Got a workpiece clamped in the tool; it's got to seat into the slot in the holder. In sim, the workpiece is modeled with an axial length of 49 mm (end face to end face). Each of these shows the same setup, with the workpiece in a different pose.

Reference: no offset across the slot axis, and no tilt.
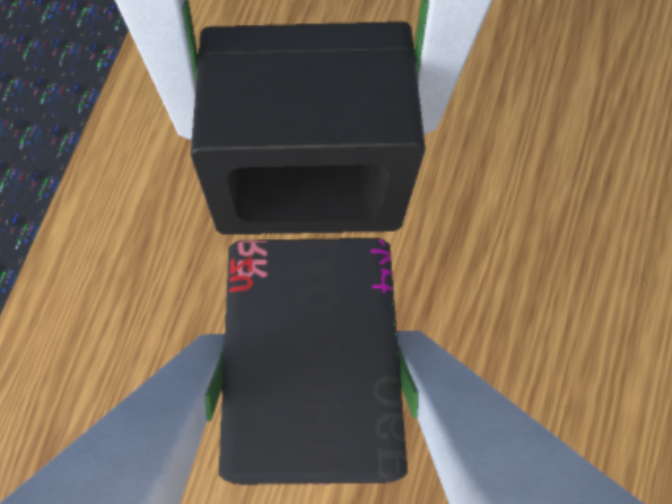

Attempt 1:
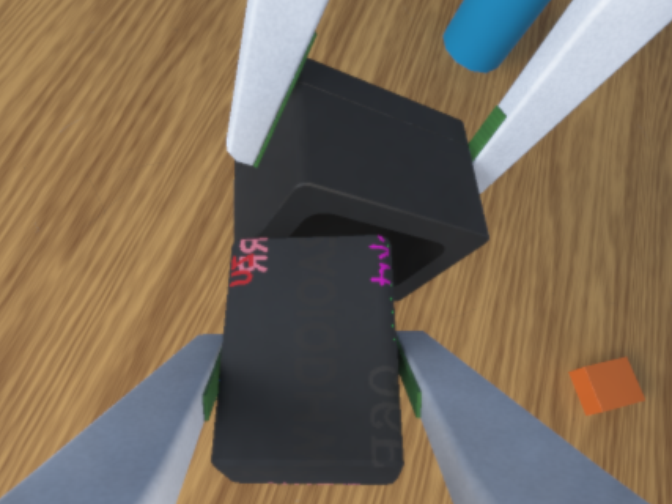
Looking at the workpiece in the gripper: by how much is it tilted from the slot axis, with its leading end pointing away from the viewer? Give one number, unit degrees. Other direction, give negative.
+2

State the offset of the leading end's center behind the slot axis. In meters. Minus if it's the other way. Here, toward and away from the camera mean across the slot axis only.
-0.0017

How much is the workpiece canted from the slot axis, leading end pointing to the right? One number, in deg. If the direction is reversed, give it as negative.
+4
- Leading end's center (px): [312, 261]
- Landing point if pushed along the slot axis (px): [312, 255]
